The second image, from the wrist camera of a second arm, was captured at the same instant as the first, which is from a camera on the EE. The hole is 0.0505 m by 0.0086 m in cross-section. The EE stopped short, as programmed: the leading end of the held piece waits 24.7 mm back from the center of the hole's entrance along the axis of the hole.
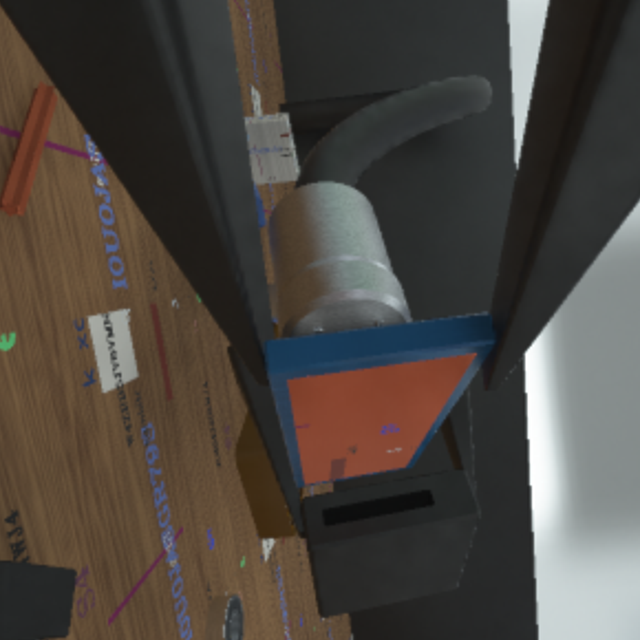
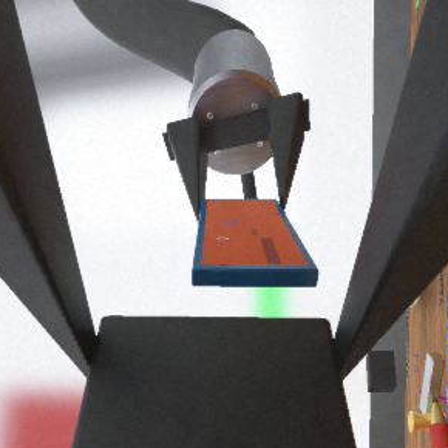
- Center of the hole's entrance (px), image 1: (378, 507)
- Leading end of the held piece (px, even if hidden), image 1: (353, 469)
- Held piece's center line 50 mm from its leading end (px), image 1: (360, 439)
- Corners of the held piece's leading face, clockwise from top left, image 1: (295, 471), (407, 452), (410, 466), (297, 486)
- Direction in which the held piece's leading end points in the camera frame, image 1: [-0.12, 0.36, 0.93]
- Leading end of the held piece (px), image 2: (255, 278)
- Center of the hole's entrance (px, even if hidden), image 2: (230, 338)
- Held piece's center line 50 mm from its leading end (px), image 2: (247, 240)
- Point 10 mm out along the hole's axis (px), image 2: (230, 318)
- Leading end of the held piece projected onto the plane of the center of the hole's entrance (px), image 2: (258, 326)
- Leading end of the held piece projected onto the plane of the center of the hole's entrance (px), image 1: (354, 498)
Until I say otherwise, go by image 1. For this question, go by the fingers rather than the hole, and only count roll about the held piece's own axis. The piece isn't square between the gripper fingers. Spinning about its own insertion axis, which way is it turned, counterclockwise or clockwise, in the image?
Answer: counterclockwise
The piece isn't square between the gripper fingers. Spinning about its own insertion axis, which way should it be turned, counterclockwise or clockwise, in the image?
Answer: clockwise
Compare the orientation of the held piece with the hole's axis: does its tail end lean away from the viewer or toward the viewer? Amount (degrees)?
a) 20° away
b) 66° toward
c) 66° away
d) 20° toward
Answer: d
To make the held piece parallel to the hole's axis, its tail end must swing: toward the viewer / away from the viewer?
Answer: Away
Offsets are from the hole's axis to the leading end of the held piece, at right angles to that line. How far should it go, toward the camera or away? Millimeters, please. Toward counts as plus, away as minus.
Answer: +4.6 mm
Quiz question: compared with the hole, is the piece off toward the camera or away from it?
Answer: Away from it
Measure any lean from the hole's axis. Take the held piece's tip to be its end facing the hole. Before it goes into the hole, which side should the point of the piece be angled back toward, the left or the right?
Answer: It should be angled back toward the right.
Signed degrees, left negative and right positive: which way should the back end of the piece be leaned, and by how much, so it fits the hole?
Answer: -4°
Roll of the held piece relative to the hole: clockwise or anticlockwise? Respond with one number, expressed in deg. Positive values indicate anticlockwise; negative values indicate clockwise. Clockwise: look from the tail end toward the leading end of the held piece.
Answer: 0
